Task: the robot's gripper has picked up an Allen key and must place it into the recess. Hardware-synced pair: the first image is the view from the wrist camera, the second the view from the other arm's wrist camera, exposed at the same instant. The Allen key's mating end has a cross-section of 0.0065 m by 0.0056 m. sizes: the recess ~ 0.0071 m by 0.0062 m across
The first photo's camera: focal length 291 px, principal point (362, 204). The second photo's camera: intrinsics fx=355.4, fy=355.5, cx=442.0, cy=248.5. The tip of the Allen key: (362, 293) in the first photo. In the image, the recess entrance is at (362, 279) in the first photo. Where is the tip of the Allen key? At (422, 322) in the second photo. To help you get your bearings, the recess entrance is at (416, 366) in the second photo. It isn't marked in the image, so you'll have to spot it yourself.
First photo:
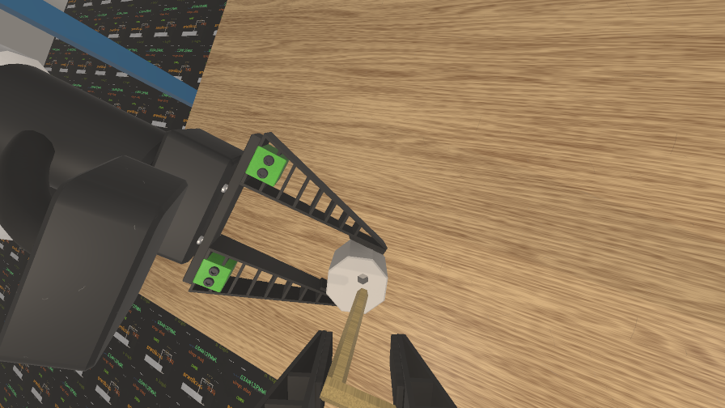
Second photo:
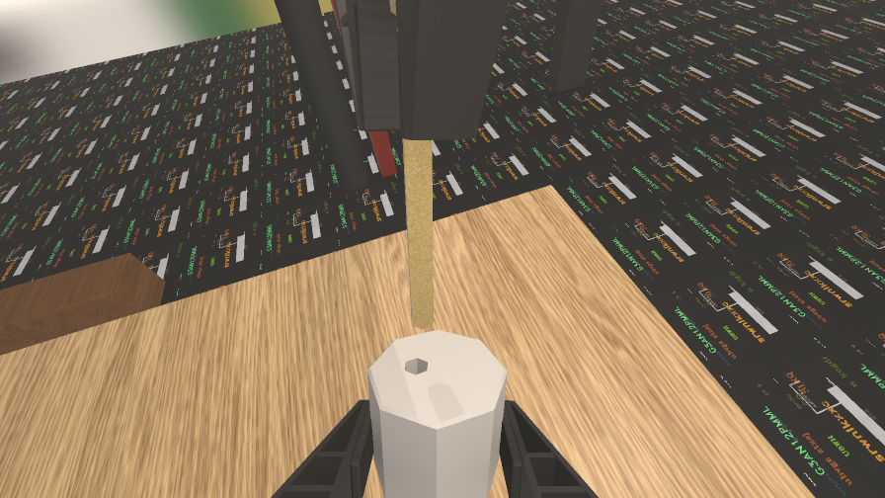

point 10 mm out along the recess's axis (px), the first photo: (362, 286)
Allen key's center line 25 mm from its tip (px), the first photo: (356, 315)
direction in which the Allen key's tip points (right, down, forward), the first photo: [0.13, -0.11, 0.99]
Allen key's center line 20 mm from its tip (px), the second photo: (420, 257)
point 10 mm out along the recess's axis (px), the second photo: (415, 335)
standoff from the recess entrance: 13.4 mm
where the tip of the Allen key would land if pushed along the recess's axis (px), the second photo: (422, 363)
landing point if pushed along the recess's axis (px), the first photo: (363, 282)
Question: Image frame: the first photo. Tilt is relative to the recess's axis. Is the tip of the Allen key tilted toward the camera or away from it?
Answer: away
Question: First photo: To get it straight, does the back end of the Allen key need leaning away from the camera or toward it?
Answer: Away from the camera
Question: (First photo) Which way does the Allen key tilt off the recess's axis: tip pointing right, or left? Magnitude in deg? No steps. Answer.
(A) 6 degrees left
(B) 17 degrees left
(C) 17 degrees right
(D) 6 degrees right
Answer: D
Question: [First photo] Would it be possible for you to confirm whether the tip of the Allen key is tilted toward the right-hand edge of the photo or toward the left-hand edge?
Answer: It is tilted toward the right-hand edge.
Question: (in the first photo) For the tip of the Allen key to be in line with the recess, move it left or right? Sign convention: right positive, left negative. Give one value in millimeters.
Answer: -0.3
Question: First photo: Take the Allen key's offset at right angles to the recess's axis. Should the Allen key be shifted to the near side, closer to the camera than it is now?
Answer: Yes
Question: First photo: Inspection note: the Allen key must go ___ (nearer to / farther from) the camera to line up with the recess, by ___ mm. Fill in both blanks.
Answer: Nearer to, 2.1 mm
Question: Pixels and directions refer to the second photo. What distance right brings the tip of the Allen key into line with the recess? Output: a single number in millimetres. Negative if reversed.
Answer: -1.8
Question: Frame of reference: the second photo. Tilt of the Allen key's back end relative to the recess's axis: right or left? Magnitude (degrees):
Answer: 1 degree left
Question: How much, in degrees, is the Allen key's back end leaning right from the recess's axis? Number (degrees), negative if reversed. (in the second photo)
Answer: -1
